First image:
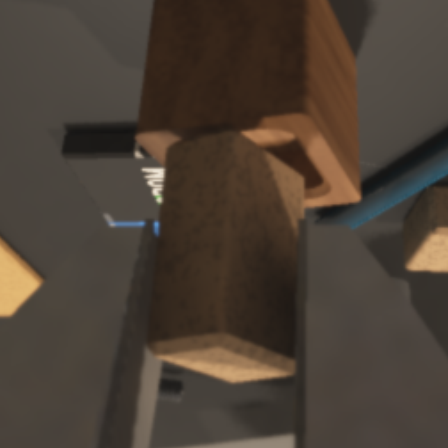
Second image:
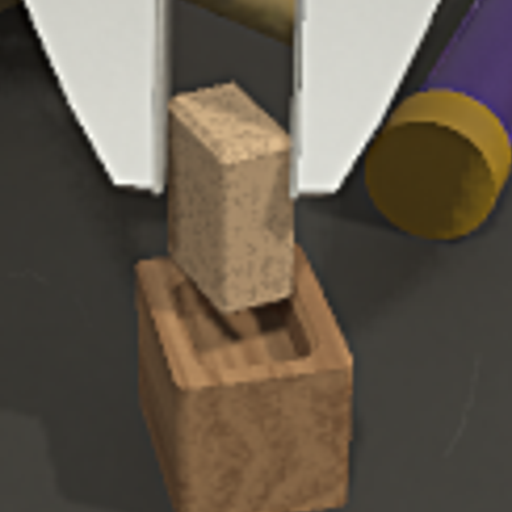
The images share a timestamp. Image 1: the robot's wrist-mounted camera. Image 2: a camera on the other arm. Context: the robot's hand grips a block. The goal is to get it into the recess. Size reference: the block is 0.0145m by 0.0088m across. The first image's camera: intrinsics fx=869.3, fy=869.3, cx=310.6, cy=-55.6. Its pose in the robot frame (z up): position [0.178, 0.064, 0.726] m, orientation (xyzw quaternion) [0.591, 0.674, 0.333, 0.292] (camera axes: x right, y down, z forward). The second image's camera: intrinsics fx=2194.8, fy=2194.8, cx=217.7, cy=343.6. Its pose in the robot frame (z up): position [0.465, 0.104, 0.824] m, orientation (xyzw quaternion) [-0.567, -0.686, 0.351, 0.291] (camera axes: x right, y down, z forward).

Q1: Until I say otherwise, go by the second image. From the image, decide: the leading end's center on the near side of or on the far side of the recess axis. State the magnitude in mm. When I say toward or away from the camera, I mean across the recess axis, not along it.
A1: Far side, 5.6 mm
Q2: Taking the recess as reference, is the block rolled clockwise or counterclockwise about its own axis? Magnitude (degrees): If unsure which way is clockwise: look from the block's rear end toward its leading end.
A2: Counterclockwise, 14 degrees
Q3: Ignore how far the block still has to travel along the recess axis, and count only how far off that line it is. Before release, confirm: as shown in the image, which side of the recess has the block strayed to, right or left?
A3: Left
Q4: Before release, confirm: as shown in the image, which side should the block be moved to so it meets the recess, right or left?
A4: Right
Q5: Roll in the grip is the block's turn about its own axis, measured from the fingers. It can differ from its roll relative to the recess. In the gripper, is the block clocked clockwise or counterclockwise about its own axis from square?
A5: Counterclockwise
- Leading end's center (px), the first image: x=237, y=156
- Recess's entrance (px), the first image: x=255, y=170
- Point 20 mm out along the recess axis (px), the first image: x=247, y=363
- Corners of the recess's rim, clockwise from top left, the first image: x=173, y=144, x=284, y=130, x=329, y=194, x=231, y=204
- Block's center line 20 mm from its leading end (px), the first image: x=226, y=358
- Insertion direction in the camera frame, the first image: [0.00, -0.79, 0.61]
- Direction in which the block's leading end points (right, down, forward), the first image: [0.00, -0.79, 0.61]
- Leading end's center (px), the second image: x=229, y=278
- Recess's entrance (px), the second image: x=241, y=312
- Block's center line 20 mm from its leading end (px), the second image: x=230, y=121
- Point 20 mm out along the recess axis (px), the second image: x=242, y=154
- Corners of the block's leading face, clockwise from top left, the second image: x=176, y=257, x=231, y=242, x=283, y=299, x=226, y=315
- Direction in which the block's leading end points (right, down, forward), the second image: [0.00, 0.81, 0.58]
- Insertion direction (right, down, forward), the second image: [0.00, 0.81, 0.58]
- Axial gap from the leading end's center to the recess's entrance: 0.7 mm
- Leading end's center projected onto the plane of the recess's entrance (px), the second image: x=229, y=283
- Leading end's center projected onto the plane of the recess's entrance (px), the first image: x=238, y=149
